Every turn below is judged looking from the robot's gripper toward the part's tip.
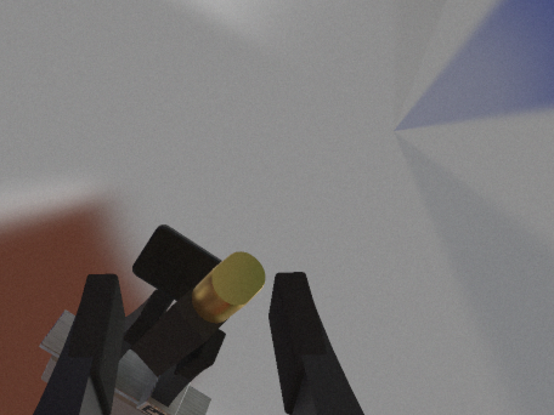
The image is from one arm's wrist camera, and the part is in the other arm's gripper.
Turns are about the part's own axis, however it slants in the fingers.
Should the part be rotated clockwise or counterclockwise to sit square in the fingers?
clockwise
